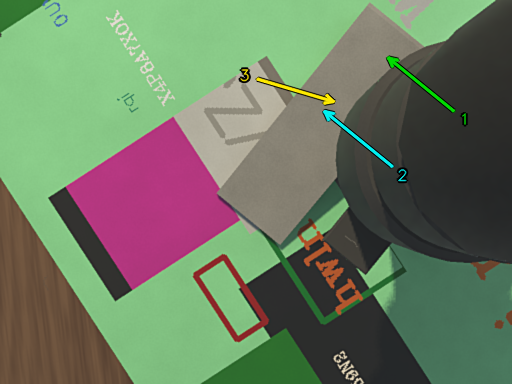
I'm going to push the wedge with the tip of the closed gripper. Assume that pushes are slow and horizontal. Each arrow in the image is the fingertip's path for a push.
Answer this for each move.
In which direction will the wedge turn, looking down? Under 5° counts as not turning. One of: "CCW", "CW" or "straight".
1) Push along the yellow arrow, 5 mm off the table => straight
